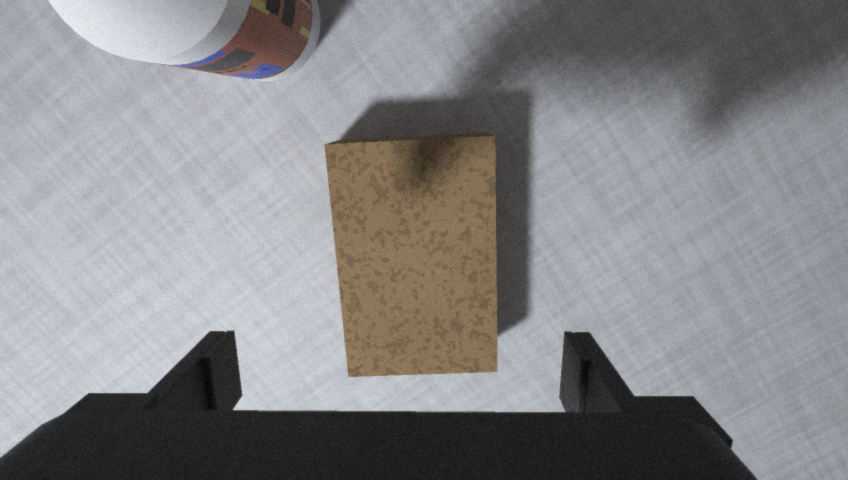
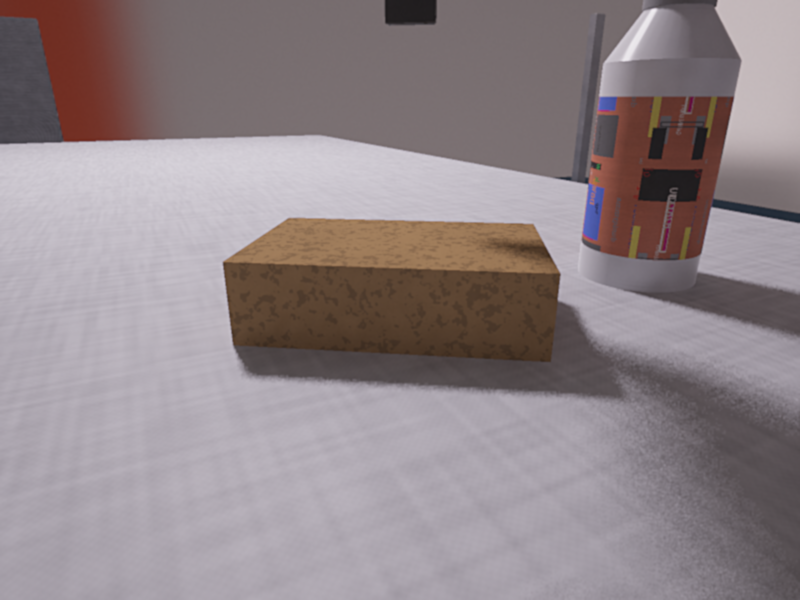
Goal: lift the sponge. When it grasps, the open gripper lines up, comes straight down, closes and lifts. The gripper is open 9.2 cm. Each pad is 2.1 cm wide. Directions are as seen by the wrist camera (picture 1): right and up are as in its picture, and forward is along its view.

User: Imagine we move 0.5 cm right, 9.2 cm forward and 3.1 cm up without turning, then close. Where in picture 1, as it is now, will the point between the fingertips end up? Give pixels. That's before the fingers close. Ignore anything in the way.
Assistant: [420, 249]

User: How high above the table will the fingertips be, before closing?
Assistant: 1.3 cm

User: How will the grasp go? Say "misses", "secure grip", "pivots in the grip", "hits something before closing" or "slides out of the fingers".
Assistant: secure grip

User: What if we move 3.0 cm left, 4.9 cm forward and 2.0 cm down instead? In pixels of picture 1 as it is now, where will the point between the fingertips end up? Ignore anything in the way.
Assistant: [327, 383]

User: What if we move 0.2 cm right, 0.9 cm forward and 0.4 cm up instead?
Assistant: [407, 342]

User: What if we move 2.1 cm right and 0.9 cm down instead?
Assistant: [472, 393]

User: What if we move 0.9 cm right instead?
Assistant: [429, 363]

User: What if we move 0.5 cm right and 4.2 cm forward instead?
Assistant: [417, 334]

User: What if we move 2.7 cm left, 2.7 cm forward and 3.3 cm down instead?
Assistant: [325, 440]
